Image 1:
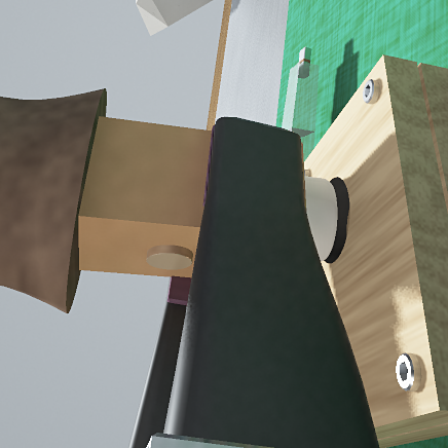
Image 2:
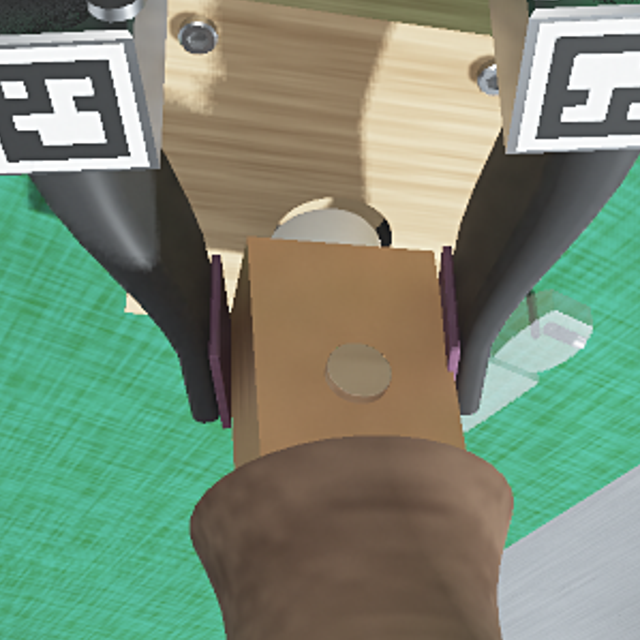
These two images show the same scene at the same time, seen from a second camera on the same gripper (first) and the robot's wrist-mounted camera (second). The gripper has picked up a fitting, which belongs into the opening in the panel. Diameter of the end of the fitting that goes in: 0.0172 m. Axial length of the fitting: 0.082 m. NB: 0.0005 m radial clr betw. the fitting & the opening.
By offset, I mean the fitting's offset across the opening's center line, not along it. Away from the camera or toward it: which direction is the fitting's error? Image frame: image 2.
Toward the camera.

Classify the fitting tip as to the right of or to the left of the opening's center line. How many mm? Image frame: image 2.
left, 1.5 mm

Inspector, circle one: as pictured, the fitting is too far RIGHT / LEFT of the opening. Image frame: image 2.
Left

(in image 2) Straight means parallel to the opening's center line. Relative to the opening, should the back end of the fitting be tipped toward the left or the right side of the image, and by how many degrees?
Toward the left side, 3 degrees

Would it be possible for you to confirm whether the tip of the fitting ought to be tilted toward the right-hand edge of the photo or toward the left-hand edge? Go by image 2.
It ought to be tilted toward the right-hand edge.

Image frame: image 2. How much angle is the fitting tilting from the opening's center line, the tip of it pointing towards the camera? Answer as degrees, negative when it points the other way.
0
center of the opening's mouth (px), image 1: [332, 219]
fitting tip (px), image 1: [323, 220]
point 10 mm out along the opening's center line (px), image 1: [288, 213]
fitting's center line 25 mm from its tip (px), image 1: [206, 208]
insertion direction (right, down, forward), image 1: [0.96, 0.19, 0.22]
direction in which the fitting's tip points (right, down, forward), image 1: [0.97, 0.15, 0.19]
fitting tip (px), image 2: [322, 247]
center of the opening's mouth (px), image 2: [332, 241]
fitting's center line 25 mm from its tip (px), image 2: [336, 382]
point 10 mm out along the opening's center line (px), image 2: [334, 292]
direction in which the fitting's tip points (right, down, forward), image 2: [-0.05, -0.87, 0.49]
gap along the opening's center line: 2.8 mm
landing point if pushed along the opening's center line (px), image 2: [322, 233]
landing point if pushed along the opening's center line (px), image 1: [336, 221]

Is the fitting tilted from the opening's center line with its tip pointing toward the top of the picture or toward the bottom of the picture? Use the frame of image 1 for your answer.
up

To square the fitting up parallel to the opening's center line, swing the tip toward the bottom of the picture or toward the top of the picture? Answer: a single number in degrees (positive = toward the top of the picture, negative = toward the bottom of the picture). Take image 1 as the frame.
-2

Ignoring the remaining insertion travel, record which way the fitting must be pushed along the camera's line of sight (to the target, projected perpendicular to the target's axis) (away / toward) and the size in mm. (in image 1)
Away, 2.3 mm

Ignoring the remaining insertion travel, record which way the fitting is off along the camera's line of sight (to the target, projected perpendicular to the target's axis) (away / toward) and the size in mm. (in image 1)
Toward, 2.3 mm
